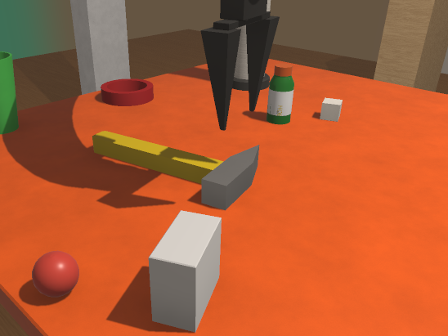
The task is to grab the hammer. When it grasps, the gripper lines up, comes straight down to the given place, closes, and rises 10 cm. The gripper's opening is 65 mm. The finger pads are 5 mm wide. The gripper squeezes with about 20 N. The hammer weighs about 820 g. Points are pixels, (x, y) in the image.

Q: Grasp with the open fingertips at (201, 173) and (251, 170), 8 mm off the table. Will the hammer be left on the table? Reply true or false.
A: true
